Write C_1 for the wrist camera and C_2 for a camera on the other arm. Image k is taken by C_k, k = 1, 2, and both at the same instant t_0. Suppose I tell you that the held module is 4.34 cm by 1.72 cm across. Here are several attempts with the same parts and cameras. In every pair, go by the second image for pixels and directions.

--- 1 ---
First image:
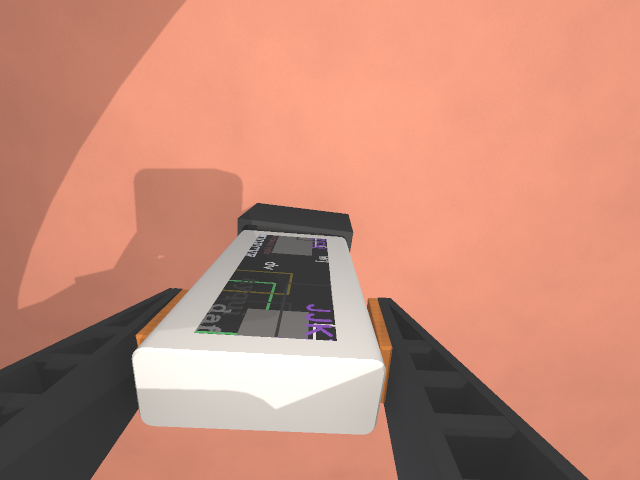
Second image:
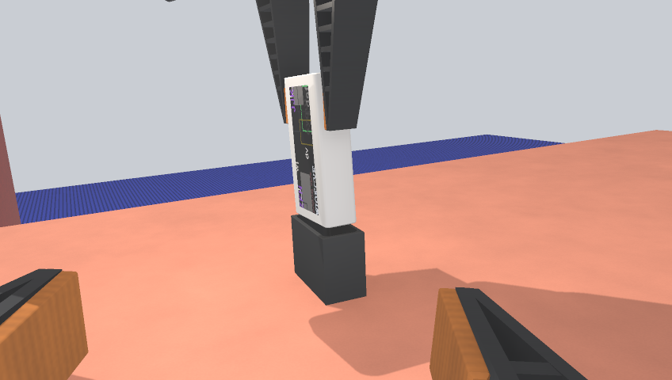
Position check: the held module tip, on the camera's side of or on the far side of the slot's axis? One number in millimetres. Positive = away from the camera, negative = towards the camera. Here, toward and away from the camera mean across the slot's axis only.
0

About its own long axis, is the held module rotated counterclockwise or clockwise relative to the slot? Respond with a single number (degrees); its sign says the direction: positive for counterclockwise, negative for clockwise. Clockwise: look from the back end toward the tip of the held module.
2

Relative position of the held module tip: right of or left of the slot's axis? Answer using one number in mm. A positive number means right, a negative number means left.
0

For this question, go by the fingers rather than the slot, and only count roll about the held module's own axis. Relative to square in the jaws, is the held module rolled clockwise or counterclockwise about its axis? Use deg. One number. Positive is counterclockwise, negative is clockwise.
-3
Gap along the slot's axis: 3 mm

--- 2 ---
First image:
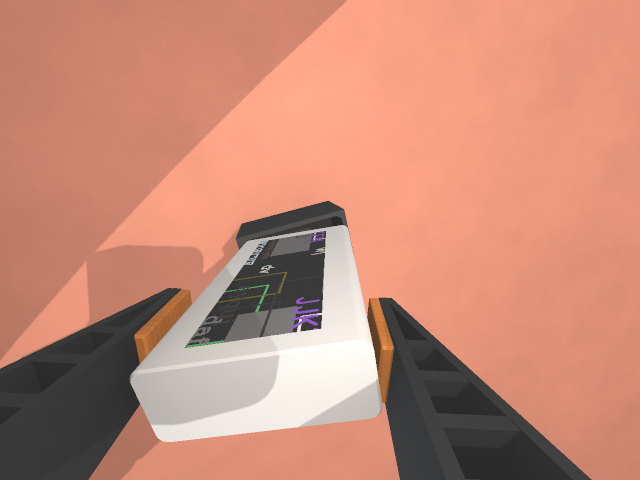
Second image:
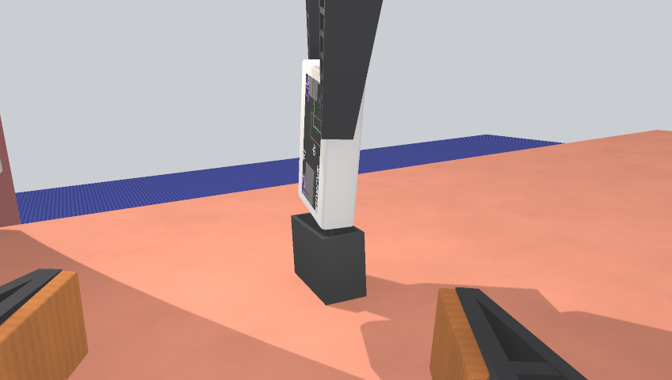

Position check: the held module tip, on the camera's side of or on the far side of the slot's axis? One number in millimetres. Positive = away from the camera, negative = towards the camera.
0

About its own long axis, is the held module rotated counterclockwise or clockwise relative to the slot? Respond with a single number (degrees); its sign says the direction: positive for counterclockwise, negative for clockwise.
-3

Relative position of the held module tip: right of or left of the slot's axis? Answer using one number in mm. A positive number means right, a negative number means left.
0

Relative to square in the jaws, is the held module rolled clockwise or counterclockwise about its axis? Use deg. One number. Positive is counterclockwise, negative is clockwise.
12
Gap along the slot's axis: 7 mm

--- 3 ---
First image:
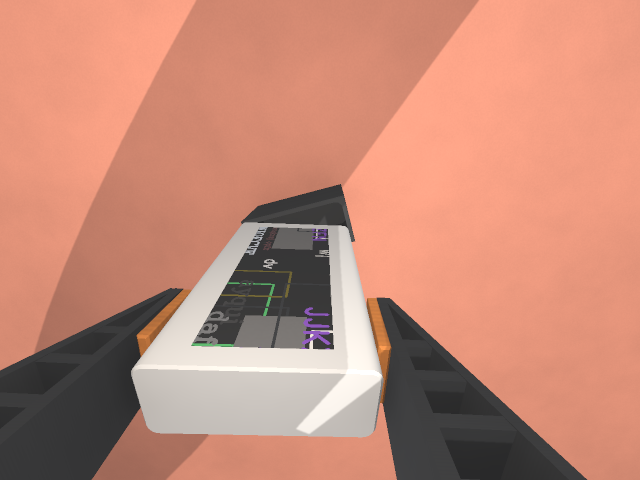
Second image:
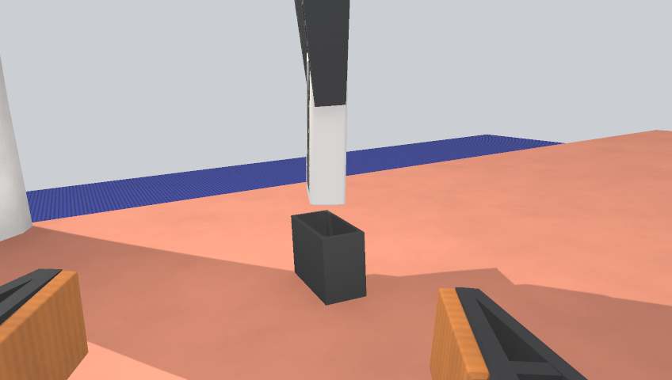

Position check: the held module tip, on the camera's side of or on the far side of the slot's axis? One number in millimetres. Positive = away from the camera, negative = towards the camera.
0

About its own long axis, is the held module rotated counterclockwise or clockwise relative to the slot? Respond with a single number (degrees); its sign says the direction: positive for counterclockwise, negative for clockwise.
-17

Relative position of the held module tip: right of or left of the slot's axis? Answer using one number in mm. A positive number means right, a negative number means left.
0

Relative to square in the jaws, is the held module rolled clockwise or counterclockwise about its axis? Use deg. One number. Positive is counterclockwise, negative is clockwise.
0
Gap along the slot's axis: 14 mm

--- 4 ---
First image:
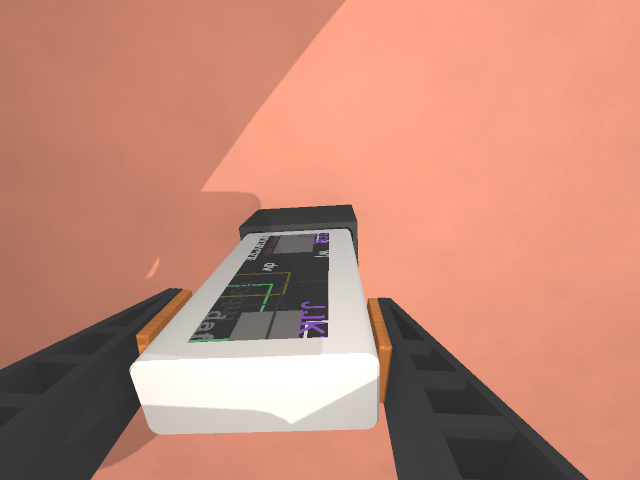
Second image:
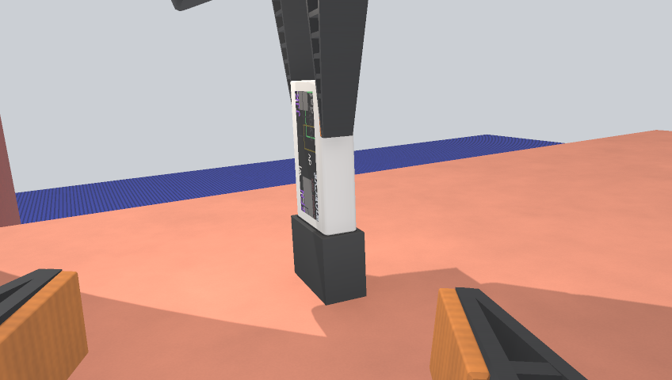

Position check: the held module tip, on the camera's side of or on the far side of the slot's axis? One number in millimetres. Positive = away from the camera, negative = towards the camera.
0

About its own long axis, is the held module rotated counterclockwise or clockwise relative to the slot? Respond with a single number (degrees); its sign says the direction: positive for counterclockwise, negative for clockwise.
0

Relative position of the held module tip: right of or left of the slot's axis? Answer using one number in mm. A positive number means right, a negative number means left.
0

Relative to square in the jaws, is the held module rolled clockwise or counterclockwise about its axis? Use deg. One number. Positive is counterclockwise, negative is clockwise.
6
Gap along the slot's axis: 0 mm

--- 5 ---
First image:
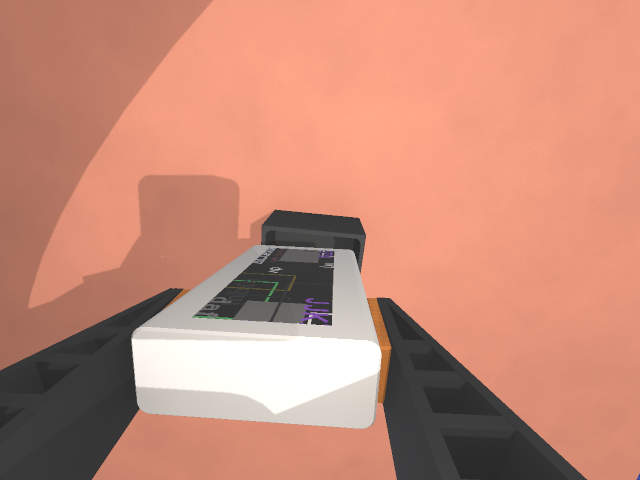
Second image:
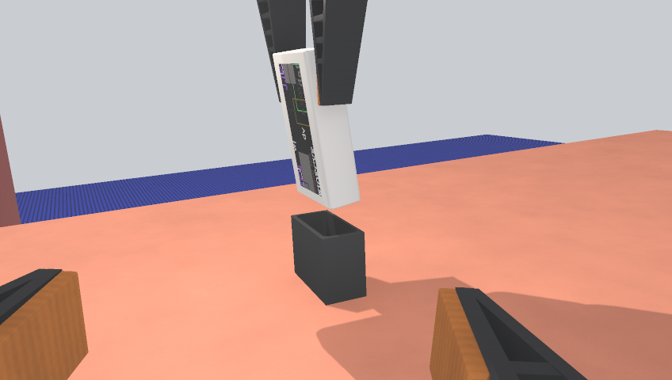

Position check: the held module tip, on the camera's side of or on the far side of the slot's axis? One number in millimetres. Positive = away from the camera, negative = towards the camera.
-3

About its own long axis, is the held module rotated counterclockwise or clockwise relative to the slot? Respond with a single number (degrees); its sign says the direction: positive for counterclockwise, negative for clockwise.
3

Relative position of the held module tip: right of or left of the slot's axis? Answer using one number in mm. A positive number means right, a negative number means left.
2

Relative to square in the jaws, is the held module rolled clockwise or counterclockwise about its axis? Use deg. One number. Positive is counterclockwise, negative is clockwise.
0
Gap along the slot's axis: 15 mm
